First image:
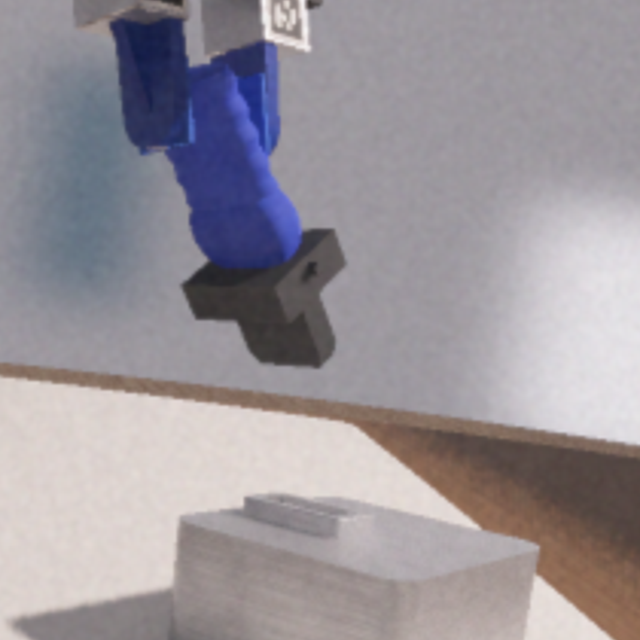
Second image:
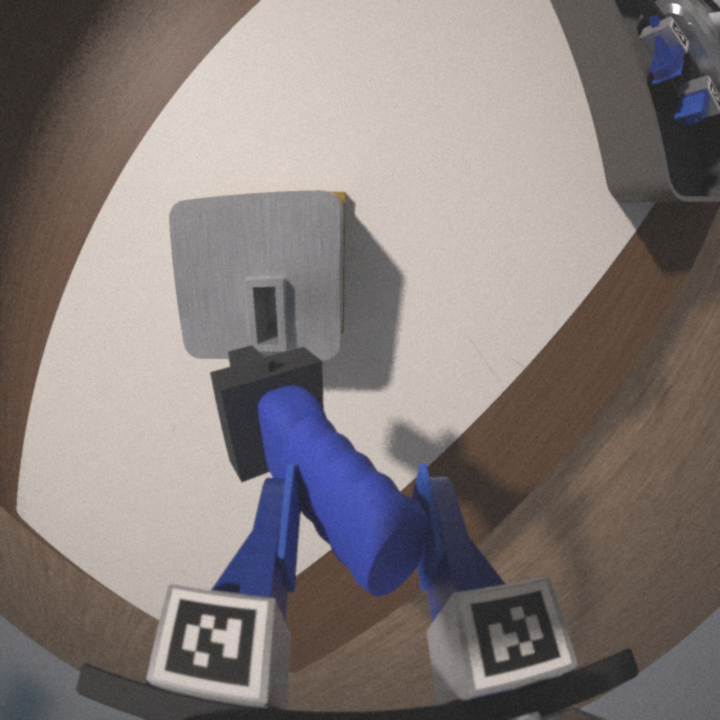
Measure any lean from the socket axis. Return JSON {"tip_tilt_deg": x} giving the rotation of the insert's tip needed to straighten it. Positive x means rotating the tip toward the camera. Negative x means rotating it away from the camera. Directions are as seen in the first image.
{"tip_tilt_deg": 28}

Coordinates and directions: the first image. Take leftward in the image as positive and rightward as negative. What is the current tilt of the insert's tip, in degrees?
-22°

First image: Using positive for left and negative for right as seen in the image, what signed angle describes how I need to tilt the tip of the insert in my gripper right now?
22°

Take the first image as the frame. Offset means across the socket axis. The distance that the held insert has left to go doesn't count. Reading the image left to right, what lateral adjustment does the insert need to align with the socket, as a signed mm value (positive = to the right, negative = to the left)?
+6.8 mm

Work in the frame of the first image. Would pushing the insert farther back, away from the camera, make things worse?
Yes

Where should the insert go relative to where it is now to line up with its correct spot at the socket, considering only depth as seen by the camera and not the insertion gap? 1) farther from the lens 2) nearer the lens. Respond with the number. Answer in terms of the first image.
2
